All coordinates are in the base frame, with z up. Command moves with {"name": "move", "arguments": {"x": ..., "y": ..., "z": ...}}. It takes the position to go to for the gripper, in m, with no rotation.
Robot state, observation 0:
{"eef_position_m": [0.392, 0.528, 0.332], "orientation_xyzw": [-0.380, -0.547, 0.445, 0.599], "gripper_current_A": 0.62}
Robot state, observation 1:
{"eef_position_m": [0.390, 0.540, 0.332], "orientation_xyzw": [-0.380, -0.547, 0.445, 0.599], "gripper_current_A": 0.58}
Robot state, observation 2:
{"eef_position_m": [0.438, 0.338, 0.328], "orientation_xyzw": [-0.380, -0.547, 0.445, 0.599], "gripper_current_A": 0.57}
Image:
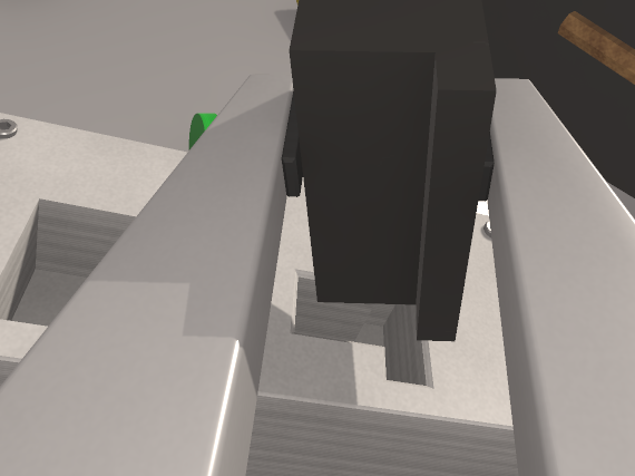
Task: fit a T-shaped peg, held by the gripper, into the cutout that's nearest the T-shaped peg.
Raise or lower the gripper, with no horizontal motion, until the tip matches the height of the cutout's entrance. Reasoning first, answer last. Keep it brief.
Now at [0.438, 0.338, 0.328]
Move by [0.000, 0.000, -0.012]
x: 0.438 + 0.000 = 0.438
y: 0.338 + 0.000 = 0.338
z: 0.328 - 0.012 = 0.316
Answer: {"name": "move", "arguments": {"x": 0.438, "y": 0.338, "z": 0.316}}
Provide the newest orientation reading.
[-0.380, -0.547, 0.445, 0.599]
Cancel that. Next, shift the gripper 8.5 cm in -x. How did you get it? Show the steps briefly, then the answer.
Now at [0.438, 0.338, 0.328]
Move by [-0.085, 0.000, 0.000]
x: 0.438 - 0.085 = 0.353
y: 0.338 + 0.000 = 0.338
z: 0.328 + 0.000 = 0.328
Answer: {"name": "move", "arguments": {"x": 0.353, "y": 0.338, "z": 0.328}}
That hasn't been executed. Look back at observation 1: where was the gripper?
[0.390, 0.540, 0.332]
